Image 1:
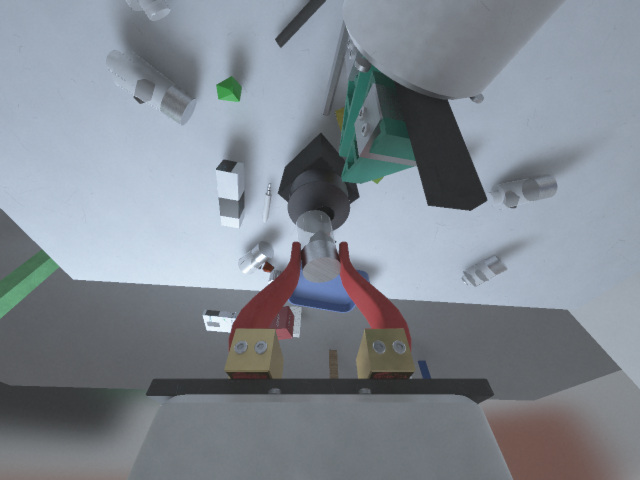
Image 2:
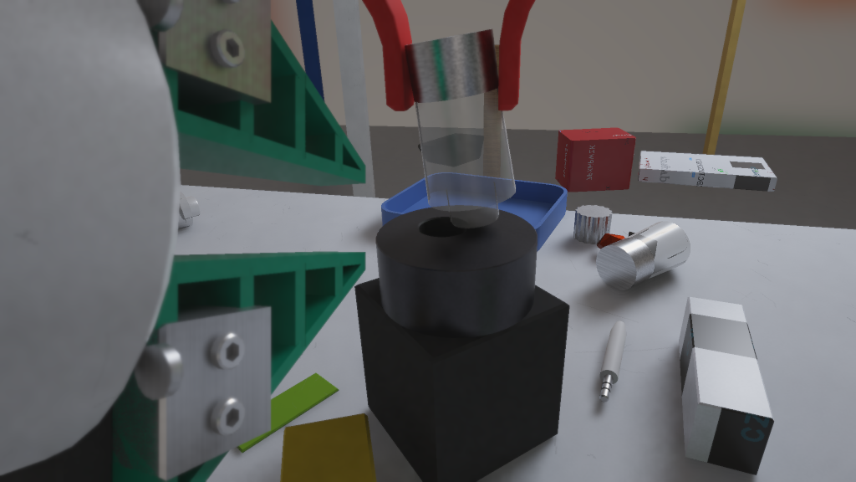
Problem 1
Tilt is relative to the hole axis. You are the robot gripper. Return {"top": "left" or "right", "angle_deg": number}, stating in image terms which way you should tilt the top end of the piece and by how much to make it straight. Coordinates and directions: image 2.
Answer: {"top": "right", "angle_deg": 8}
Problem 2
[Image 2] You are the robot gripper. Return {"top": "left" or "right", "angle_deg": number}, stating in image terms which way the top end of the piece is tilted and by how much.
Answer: {"top": "left", "angle_deg": 8}
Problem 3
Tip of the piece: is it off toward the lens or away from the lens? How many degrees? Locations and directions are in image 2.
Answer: Toward the lens, 2°
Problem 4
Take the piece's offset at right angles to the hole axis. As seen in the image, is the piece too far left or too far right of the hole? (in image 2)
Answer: Too far right
